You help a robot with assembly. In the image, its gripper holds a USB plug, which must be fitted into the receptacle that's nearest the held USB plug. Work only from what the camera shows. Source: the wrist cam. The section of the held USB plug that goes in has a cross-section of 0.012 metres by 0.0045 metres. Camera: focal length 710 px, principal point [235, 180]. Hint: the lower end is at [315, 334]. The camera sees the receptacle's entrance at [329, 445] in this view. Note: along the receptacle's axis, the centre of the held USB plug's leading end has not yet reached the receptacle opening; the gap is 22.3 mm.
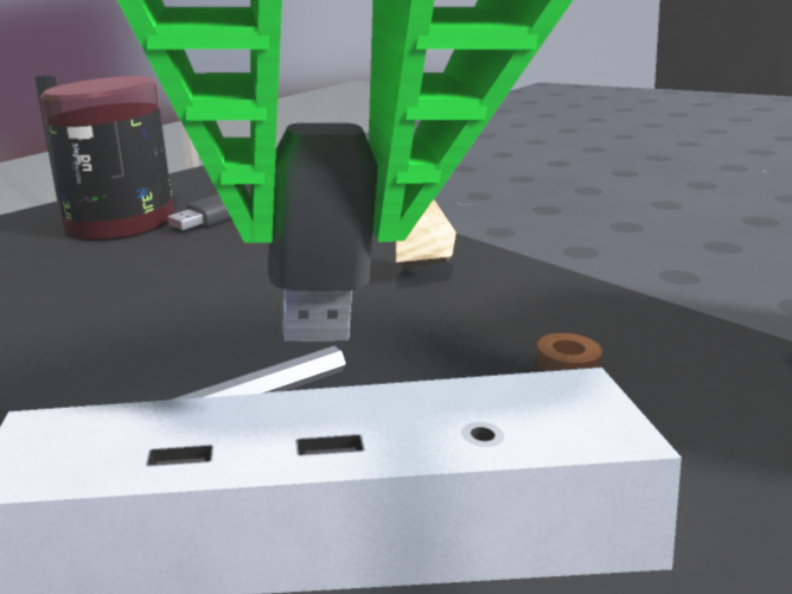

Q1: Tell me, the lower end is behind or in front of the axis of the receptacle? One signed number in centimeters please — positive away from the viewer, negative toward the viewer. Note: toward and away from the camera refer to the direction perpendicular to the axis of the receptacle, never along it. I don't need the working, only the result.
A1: 0.3

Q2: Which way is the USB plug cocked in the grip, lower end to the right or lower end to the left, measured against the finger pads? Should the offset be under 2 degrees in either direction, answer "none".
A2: none
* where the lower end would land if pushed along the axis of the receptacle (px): [323, 436]

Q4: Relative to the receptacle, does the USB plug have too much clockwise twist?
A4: No.

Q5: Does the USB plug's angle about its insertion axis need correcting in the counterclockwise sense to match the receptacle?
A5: No.

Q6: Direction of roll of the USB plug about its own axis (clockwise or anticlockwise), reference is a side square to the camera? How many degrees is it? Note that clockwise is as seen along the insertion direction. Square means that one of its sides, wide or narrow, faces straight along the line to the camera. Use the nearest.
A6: anticlockwise, 9 degrees
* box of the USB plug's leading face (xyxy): [282, 327, 348, 341]

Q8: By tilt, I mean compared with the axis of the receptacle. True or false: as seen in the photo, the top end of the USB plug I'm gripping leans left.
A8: False

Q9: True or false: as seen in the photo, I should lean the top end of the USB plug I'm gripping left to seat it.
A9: True

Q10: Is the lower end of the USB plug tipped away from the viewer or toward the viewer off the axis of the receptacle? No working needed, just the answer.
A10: away
